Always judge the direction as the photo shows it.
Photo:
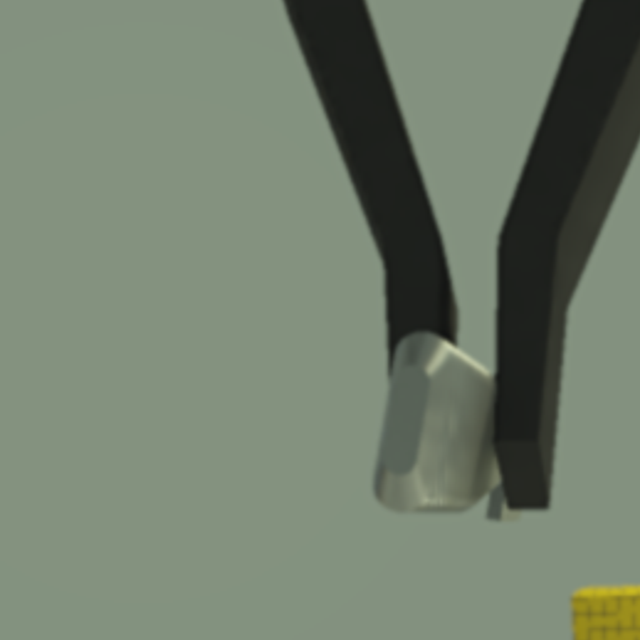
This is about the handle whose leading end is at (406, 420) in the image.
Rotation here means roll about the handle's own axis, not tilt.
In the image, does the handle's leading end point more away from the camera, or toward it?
toward
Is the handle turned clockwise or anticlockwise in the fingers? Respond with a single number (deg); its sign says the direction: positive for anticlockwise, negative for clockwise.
-10
